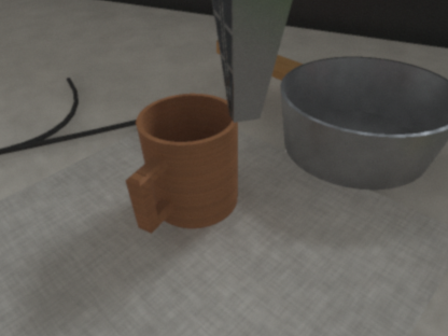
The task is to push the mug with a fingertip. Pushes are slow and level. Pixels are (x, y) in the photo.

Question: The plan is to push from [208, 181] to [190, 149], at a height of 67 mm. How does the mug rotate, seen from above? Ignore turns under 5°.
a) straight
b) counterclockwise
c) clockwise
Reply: a
